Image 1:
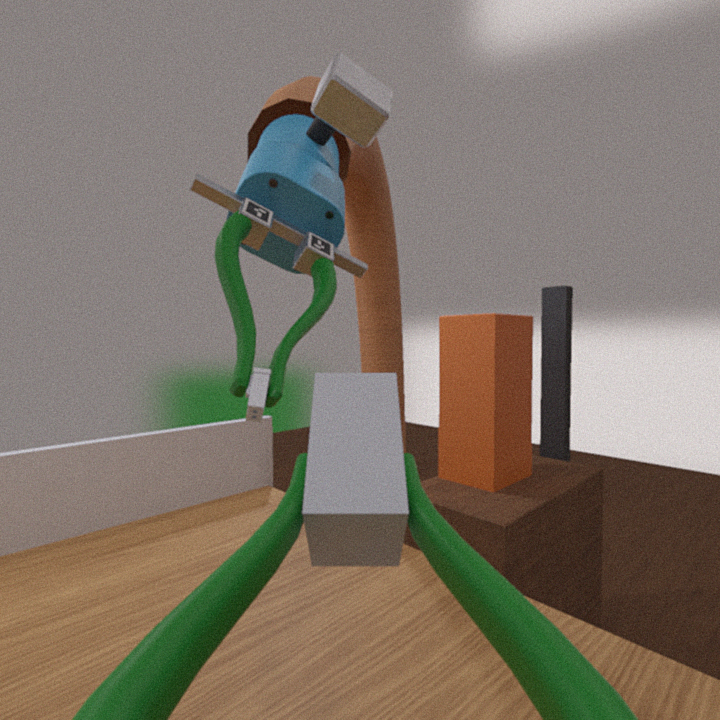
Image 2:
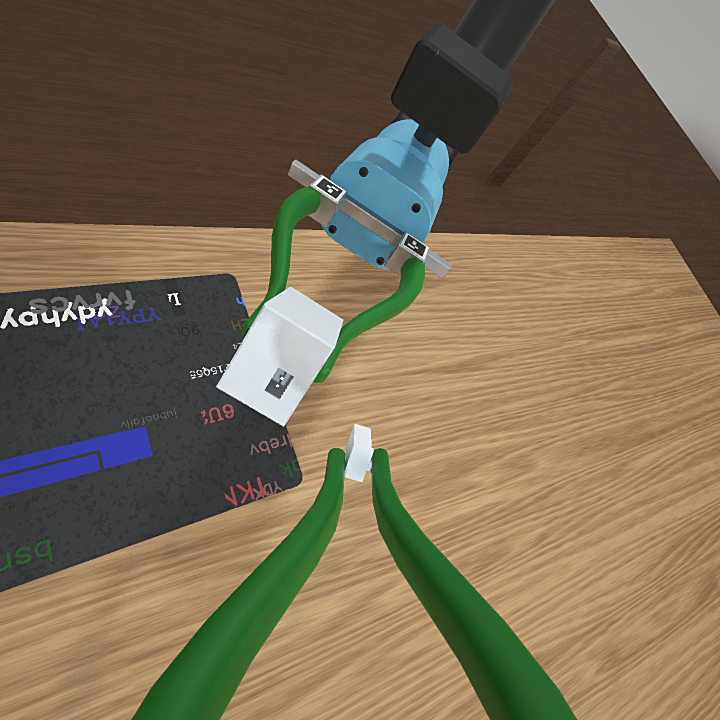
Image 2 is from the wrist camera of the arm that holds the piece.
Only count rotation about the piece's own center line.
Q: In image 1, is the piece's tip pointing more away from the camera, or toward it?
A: toward

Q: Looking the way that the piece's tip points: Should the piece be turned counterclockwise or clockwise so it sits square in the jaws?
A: counterclockwise

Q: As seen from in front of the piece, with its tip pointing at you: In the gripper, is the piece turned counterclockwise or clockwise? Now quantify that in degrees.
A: counterclockwise, 18°

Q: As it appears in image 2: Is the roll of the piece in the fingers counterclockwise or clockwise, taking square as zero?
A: clockwise

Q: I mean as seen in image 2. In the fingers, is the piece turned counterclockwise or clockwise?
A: clockwise
